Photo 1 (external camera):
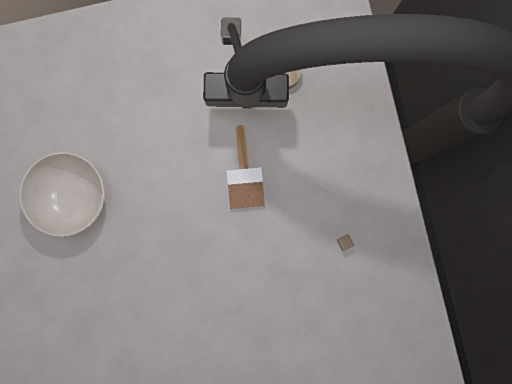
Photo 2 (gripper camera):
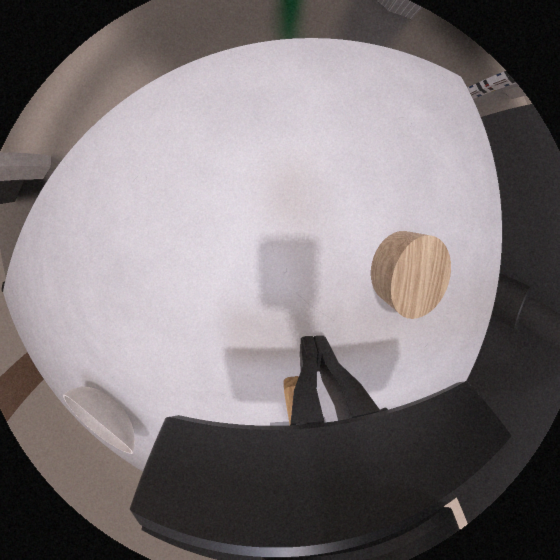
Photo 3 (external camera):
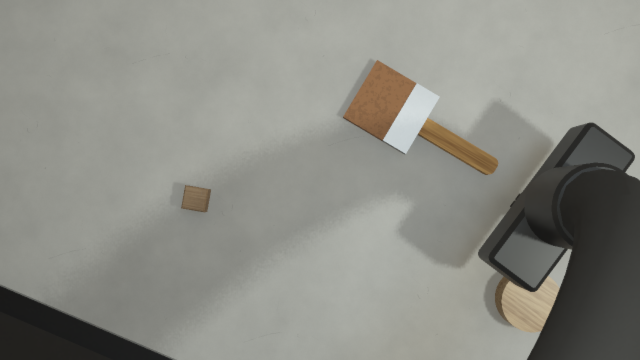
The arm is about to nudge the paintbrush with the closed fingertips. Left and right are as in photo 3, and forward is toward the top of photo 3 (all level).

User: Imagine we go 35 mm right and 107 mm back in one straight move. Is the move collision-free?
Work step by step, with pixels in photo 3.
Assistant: Path of the gripper's tip: (522, 205) to (559, 315)
Height above the table: 9 mm to 9 mm
After 56 mm, a finger hits the cylinder at (546, 275).
Answer: No.
